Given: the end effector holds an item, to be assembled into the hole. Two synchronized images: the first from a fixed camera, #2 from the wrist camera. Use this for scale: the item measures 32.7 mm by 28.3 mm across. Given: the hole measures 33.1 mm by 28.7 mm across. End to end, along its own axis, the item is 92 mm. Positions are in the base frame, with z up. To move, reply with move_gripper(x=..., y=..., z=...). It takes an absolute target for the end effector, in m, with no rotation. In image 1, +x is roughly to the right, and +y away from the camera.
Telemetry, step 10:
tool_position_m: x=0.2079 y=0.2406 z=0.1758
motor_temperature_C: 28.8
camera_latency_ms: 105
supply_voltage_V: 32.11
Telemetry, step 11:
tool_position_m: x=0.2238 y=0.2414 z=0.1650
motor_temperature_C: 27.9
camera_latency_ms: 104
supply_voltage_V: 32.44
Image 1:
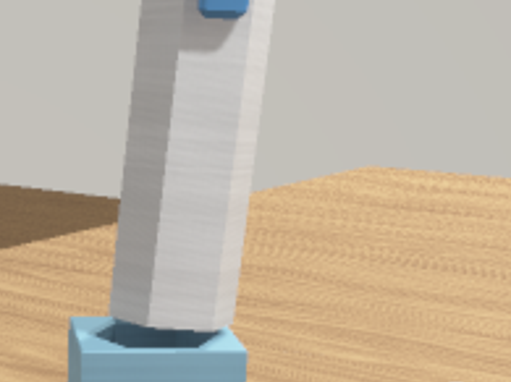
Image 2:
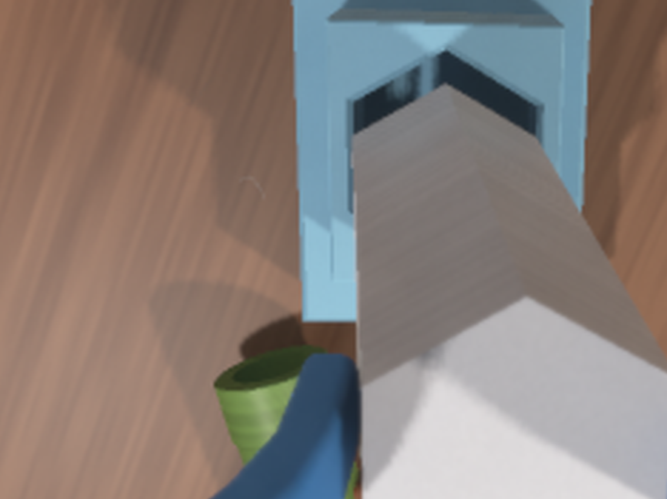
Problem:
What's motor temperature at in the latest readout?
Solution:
27.9 C
